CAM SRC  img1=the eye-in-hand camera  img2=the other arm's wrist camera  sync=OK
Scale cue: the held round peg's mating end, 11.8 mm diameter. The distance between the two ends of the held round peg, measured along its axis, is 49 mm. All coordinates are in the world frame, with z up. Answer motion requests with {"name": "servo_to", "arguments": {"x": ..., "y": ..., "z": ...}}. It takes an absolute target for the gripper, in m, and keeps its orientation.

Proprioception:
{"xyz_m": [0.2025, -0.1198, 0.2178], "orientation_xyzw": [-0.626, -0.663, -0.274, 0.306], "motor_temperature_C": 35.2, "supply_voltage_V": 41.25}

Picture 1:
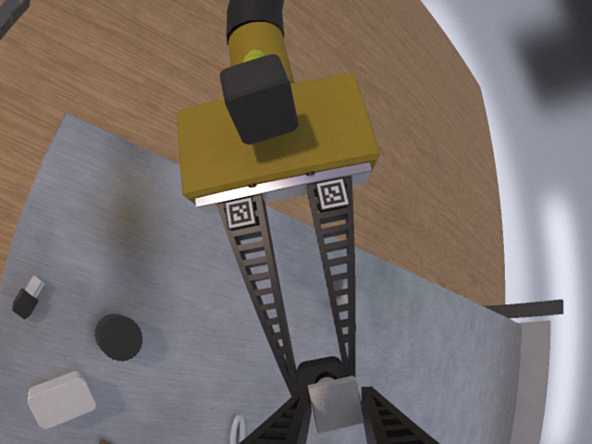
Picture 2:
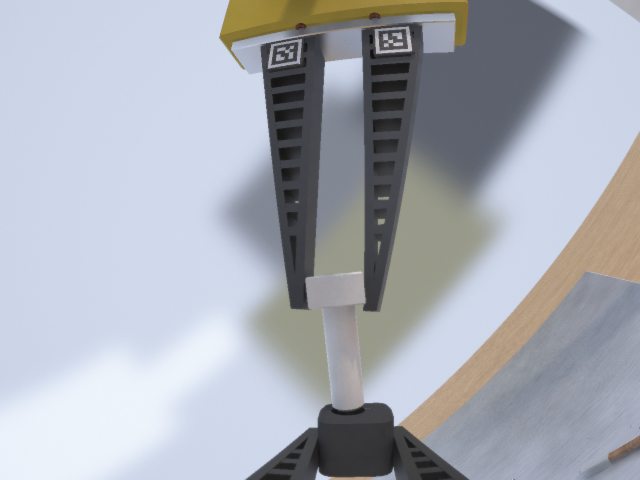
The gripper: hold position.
{"name": "servo_to", "arguments": {"x": 0.2025, "y": -0.1198, "z": 0.2178}}
